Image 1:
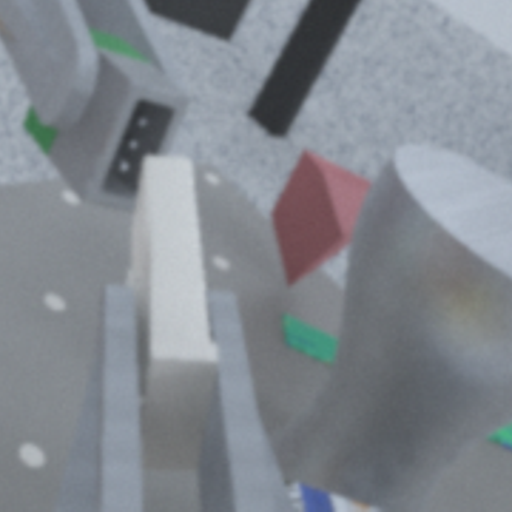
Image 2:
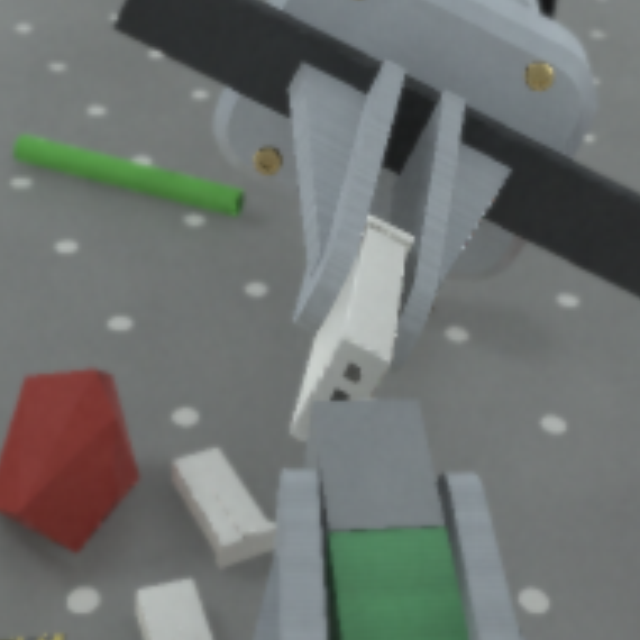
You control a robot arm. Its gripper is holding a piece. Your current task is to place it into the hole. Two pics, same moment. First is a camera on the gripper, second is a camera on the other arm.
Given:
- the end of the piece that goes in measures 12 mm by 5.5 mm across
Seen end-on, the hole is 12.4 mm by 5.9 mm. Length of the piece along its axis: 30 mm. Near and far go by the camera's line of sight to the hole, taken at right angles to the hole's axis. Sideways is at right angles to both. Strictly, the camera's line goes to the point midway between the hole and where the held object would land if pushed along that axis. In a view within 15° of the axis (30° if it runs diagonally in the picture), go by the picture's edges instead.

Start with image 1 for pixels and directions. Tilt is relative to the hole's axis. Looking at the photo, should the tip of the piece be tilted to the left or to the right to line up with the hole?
To the left.

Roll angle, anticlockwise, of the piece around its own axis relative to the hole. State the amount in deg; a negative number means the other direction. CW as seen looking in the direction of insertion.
20

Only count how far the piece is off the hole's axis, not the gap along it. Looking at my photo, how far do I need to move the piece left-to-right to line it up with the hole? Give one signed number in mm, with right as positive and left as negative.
+2.0 mm

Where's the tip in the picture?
(160, 197)

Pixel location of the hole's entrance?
(138, 149)

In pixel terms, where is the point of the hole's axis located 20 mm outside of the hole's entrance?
(212, 226)

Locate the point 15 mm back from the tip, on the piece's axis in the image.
(167, 295)

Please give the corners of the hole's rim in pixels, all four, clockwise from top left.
(138, 97), (177, 108), (138, 200), (98, 191)

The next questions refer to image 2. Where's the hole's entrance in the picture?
(354, 457)

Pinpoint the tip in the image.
(339, 398)

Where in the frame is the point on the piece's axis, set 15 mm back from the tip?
(354, 327)

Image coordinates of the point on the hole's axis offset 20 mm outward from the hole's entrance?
(329, 294)

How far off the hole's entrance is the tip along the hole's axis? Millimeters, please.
8.6 mm

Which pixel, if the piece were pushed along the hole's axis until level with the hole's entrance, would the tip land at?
(350, 474)

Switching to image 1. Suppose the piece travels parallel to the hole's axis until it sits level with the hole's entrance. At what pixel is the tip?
(131, 166)
